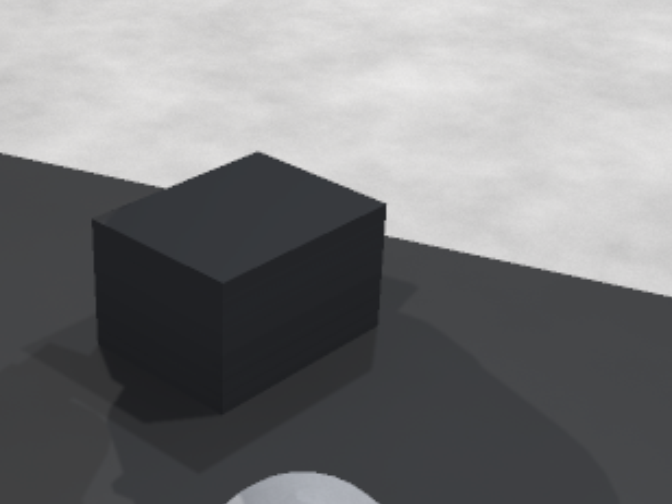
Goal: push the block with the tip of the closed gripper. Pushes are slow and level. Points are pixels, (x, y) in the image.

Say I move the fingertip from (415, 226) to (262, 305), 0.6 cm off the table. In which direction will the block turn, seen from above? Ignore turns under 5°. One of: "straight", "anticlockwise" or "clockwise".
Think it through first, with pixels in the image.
In the image, it goes mostly left.
The center of mass is at (241, 274). Projected to the push's height, it's at (240, 315).
The push's line passes through the center of mass.
Pushing left, through the center of mass, slides it with almost no turn.
Answer: straight
